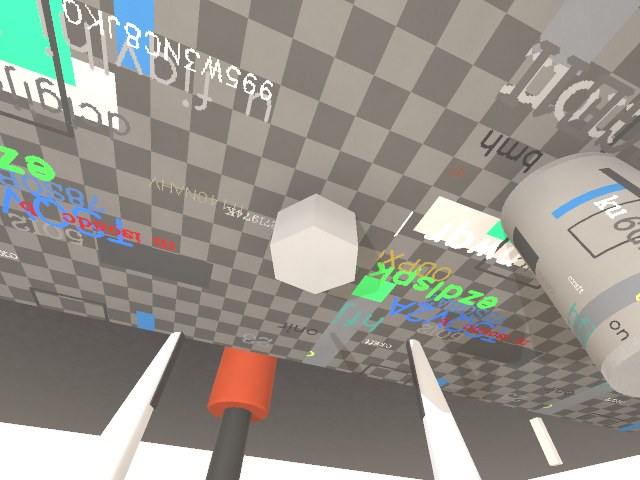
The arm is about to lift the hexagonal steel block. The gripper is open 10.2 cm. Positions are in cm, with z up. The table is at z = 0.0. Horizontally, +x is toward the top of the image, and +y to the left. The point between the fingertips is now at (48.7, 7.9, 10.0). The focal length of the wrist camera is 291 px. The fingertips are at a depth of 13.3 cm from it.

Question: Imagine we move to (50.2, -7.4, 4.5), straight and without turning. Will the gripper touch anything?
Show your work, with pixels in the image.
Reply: Path of the gripper's tip: (294, 338) to (579, 241)
Height above the table: 10.0 cm to 4.5 cm
After 7.7 cm, a finger hits the can at (625, 359).
Answer: Yes

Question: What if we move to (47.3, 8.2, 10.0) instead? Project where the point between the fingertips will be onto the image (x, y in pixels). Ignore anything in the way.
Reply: (288, 352)

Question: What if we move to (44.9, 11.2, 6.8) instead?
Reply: (249, 321)

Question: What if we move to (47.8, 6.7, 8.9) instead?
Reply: (320, 328)

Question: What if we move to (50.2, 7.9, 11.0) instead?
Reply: (287, 339)

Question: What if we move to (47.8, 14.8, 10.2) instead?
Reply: (150, 346)

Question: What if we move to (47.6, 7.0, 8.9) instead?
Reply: (314, 329)

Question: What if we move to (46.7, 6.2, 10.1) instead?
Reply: (330, 361)

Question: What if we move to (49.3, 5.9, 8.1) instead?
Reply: (336, 296)
